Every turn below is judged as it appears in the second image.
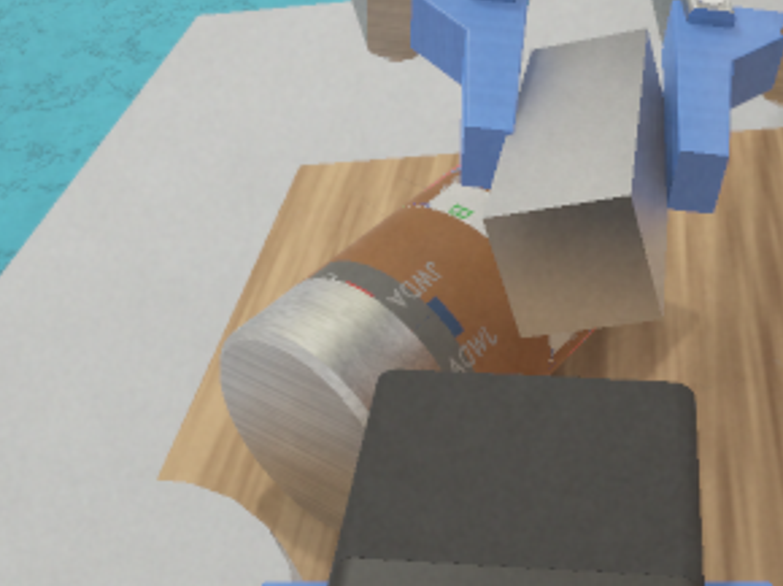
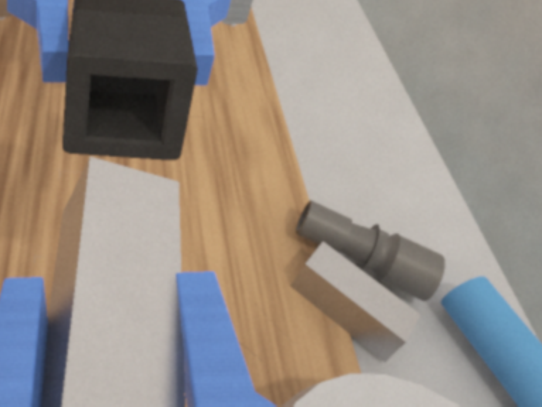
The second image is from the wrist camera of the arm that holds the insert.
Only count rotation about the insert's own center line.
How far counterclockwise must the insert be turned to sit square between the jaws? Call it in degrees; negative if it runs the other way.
21
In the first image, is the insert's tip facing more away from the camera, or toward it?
Toward
